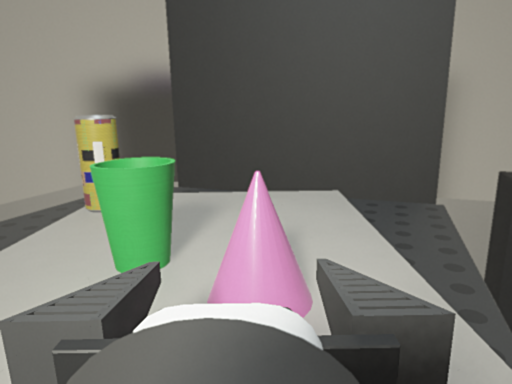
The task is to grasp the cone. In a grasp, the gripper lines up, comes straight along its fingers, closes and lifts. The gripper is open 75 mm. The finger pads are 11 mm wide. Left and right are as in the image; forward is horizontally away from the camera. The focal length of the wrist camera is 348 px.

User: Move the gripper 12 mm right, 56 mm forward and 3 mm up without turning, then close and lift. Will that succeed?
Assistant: No
